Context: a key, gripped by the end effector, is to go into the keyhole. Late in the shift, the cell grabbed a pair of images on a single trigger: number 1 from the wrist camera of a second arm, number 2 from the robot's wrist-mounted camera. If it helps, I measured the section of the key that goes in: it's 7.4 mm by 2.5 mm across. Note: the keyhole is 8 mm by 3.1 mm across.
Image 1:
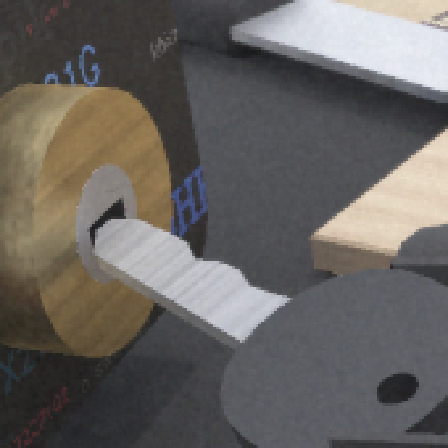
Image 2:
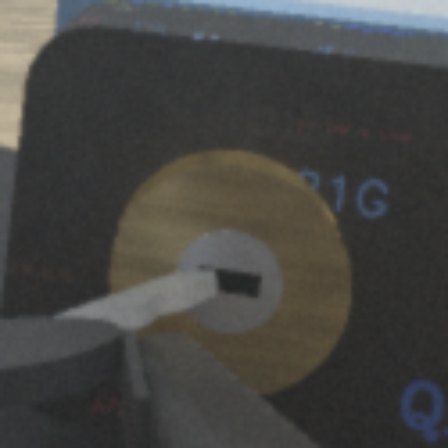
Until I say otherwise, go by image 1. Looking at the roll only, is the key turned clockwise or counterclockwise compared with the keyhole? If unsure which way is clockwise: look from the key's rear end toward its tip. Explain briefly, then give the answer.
Across its tip, its midline runs from (101, 239) to (116, 227)
Matched to the keyhole, that would run from (100, 236) to (117, 229)
So it's rolled about 16° counterclockwise
Answer: counterclockwise
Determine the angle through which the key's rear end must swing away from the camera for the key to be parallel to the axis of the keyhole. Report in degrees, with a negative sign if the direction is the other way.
25
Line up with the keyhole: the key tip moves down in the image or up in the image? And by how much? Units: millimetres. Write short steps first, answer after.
Tip at (108, 233), keyhole at (107, 223)
Gap along the axis ≈ 1.7 mm
Pushed straight in, it lands at (95, 232)
Its miss has a component of 9.1 px down in the image
Scale that way ≈ 8.95 px/mm
Offset = 9.1 / 8.95 = 1.0 mm
Answer: 1.0 mm up
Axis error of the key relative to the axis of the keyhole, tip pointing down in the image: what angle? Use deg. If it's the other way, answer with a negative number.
-15
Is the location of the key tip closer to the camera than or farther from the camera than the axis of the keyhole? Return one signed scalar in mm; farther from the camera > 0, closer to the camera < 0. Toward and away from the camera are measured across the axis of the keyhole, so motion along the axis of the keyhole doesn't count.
-2.4
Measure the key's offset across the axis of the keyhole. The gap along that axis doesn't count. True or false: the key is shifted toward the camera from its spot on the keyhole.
True
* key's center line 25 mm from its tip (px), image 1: (240, 308)
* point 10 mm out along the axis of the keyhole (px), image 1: (186, 230)
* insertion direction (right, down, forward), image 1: [-0.93, -0.11, 0.36]
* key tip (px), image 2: (208, 279)
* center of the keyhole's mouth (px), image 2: (228, 281)
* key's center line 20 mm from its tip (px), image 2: (123, 312)
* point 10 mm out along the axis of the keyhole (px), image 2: (229, 305)
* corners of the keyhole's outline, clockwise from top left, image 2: (198, 265), (261, 274), (259, 298), (195, 288)
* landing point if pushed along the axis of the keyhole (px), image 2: (208, 276)
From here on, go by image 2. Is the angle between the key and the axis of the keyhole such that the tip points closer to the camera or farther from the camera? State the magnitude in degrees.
3° farther
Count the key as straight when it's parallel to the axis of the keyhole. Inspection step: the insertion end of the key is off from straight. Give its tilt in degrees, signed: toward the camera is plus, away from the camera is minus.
-3°
